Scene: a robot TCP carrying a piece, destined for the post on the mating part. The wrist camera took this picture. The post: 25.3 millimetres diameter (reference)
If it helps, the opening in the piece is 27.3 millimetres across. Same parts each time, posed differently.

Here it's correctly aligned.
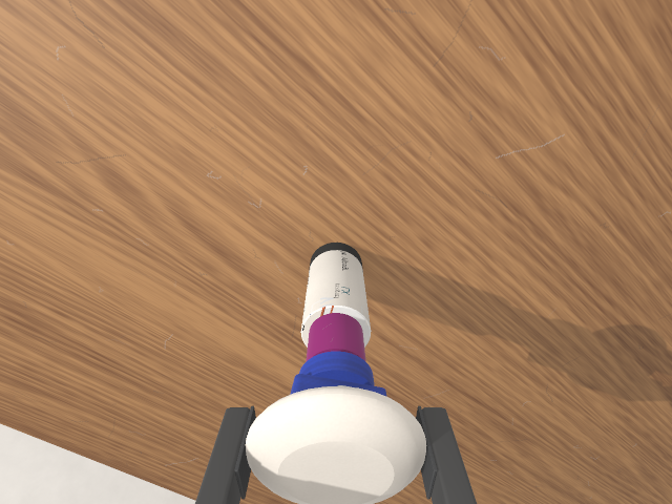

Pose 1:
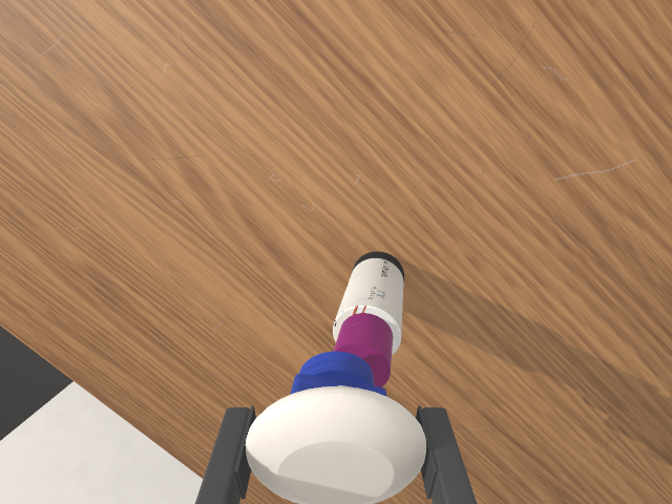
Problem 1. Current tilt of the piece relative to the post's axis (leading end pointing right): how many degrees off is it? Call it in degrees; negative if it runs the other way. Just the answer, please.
-12

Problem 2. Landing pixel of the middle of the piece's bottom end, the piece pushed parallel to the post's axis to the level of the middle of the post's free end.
(339, 365)

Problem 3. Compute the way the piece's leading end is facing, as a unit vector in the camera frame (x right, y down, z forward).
[0.00, -0.47, 0.88]

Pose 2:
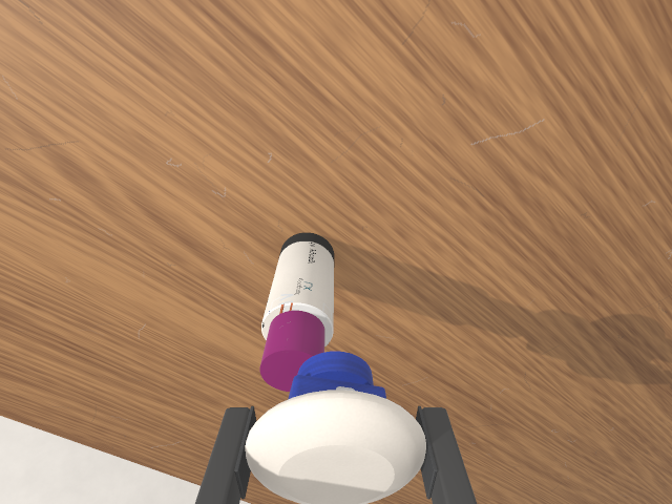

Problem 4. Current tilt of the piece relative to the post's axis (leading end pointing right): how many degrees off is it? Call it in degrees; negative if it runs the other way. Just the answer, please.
-1

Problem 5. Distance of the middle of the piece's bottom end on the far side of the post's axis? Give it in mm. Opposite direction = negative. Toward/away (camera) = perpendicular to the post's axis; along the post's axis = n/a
1

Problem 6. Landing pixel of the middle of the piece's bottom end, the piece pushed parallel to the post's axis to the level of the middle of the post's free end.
(334, 375)

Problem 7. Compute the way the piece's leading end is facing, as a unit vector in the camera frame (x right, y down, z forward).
[-0.02, -0.50, 0.87]

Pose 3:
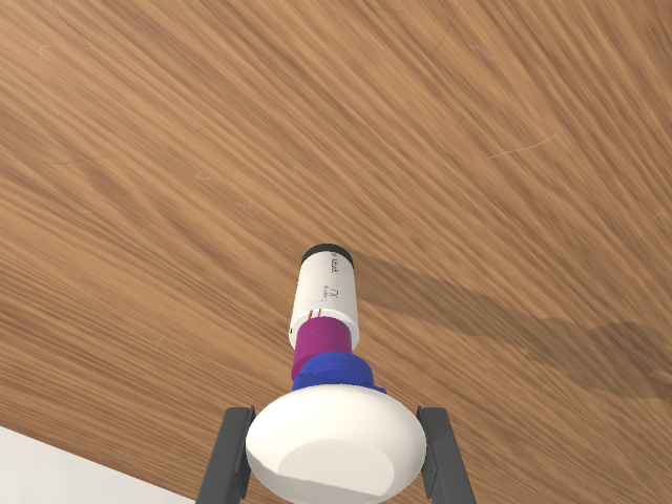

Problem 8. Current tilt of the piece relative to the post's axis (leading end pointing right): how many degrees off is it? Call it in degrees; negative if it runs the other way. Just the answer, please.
0

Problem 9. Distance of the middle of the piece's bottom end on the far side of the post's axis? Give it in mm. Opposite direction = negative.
0

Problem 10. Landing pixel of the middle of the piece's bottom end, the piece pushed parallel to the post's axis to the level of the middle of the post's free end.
(336, 375)

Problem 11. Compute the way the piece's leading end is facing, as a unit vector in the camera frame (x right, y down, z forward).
[0.00, -0.45, 0.89]

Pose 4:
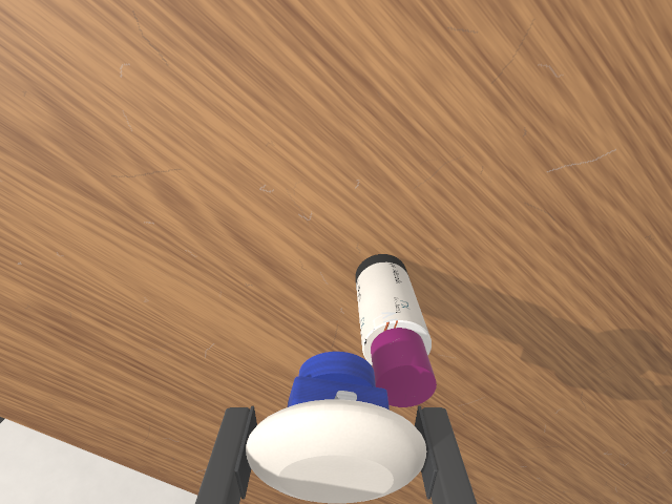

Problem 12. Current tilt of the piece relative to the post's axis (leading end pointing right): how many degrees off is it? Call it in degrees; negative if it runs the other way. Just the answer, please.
1

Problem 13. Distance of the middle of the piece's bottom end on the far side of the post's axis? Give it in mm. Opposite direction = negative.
-13

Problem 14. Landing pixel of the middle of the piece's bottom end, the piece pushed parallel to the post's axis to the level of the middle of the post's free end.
(336, 371)

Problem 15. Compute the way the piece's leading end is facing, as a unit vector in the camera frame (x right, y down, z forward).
[0.01, -0.58, 0.82]

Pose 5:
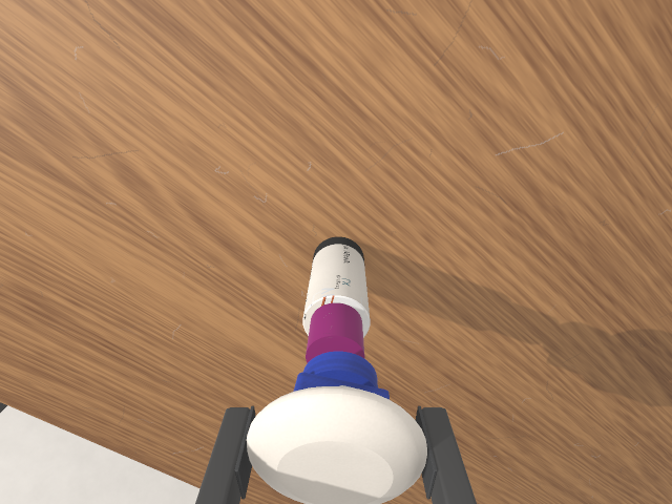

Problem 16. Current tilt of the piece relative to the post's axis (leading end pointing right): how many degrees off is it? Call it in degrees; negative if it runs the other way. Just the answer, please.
2

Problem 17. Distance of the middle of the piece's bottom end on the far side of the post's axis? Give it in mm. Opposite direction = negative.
0

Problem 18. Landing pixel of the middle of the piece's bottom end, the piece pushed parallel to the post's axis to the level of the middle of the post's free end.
(340, 359)

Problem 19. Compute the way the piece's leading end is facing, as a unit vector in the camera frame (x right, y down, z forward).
[0.05, -0.47, 0.88]

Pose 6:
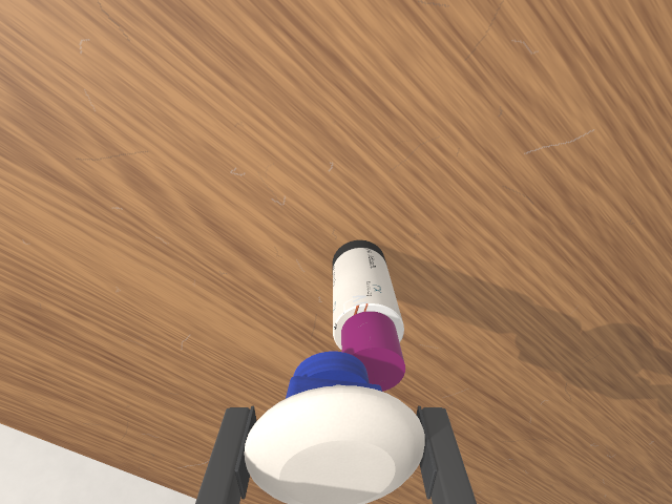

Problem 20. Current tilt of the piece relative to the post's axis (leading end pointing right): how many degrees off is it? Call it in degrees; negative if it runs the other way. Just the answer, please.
-4

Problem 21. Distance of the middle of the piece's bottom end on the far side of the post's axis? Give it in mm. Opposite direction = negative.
1

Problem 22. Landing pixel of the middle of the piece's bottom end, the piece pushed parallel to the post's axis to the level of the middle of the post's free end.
(330, 376)

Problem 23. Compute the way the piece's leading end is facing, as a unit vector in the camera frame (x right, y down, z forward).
[-0.08, -0.46, 0.88]

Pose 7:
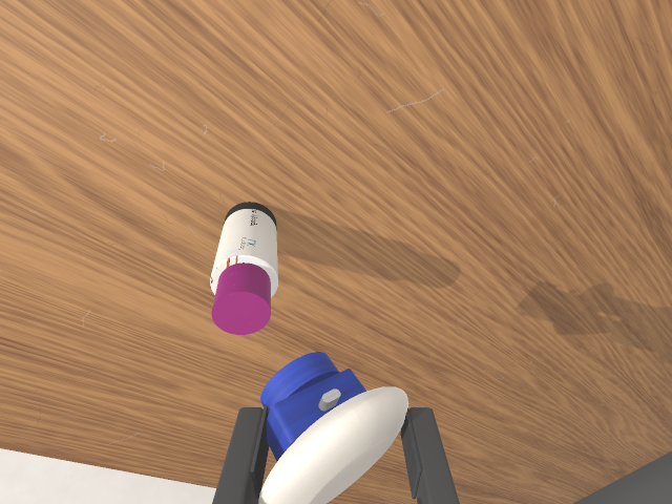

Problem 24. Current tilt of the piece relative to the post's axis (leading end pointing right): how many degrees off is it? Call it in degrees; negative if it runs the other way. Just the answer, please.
-26

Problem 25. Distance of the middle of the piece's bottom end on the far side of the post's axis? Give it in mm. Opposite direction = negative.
5

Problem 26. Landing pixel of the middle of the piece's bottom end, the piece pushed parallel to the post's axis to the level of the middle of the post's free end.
(291, 321)

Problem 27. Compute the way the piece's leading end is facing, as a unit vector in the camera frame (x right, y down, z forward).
[-0.56, -0.59, 0.58]
